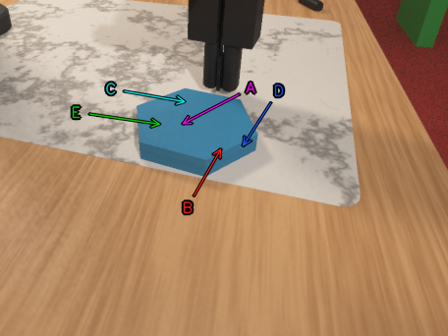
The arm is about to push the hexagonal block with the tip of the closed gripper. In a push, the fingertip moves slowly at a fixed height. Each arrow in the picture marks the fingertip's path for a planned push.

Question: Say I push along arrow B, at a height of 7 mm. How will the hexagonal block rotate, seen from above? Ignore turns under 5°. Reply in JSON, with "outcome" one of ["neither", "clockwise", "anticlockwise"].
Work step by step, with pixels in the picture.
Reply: The push goes from [193, 195] to [220, 149].
In the picture, it goes mostly up.
The center of mass is at [193, 127].
The push's line passes right of the center of mass.
Pushing up, right of the center of mass, turns it counterclockwise.
Answer: {"outcome": "anticlockwise"}
